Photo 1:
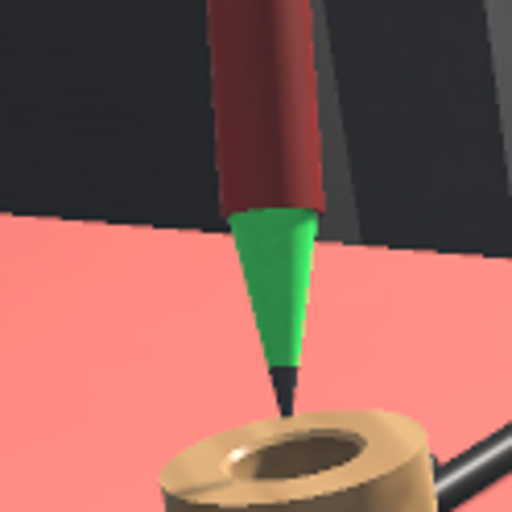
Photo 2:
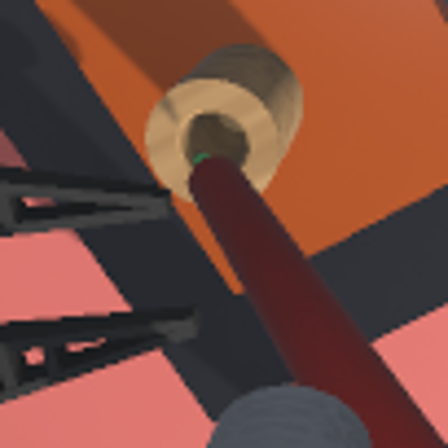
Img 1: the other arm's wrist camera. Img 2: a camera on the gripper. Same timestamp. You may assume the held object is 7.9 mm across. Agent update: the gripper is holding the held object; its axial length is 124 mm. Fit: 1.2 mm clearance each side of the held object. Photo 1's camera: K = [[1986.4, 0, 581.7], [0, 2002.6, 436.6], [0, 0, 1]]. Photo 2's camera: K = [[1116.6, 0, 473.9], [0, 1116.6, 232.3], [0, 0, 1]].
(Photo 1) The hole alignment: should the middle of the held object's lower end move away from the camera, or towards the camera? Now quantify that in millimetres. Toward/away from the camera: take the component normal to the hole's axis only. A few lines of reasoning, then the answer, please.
Photo 1: leading end at [286, 418], hole at [293, 454]
Photo 2: leading end at [197, 153], hole at [213, 144]
Let g be the gap along the axis, d the offset away from photo 1's camera, and s the offset to the right in photo 1
s ≈ -0.1 mm
In photo 1 it looks 2.8 mm out along the axis: 0.95 g + 0.31 d = 2.8
In photo 2 it looks 2.5 mm out along the axis: 0.34 g - 0.78 d + 0.53 s = 2.5
Solving: g = 3.5 mm, d = -1.7 mm
=> 1.7 mm away

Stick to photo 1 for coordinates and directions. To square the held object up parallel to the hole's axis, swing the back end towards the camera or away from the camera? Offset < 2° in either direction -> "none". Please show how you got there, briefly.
If it were straight, the held object would be seen about 73° from end-on
It's seen about 94° from end-on
Its back end leans 94 - 73 = 21° away from the camera, so its leading end points towards the camera
=> Towards

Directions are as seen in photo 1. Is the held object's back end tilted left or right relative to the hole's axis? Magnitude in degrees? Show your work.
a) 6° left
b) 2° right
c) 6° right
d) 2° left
Leading end at [286, 418]
30 mm back along its center line: [260, 26]
If it were straight, that would be at [215, 18]
The difference has a component of 44.1 px right
At about 13.65 px/mm, that's 44.1 / 13.65 = 3.2 mm
Its back end leans asin(3.2 / 30) = 6° that way, so its leading end points left
=> c
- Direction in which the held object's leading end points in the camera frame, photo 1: [0.07, 1.00, -0.05]
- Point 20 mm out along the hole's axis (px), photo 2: [183, 184]
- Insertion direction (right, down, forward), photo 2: [-0.01, -0.35, 0.94]
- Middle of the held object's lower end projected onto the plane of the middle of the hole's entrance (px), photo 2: [202, 147]
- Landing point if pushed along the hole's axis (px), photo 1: [294, 461]
